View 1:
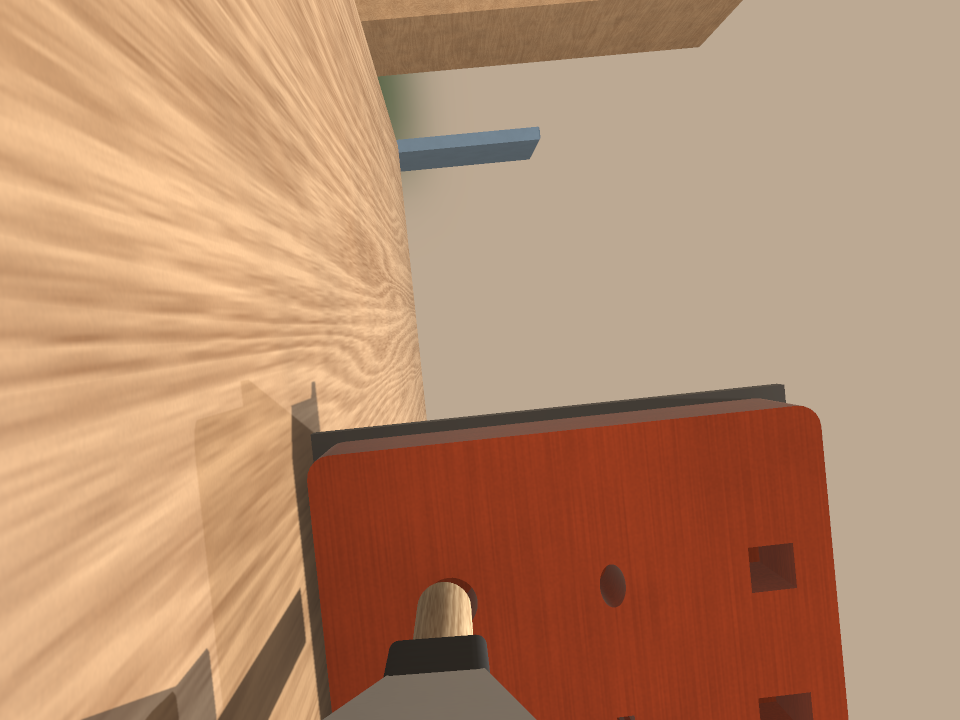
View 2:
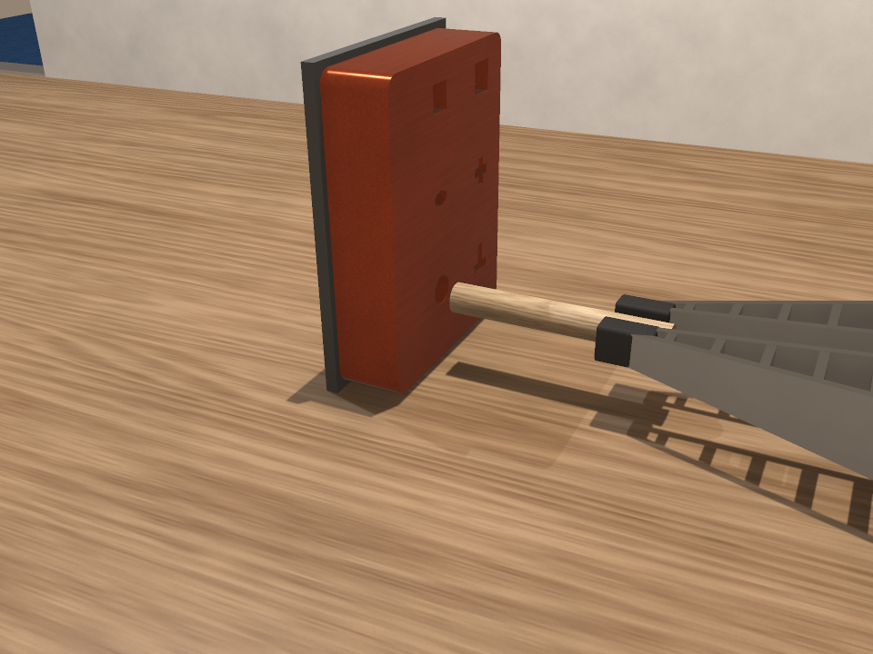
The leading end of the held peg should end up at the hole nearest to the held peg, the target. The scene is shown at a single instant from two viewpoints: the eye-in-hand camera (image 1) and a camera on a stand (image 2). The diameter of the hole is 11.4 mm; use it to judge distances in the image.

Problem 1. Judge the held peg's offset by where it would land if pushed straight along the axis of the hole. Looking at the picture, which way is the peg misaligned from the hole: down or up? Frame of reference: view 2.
Down
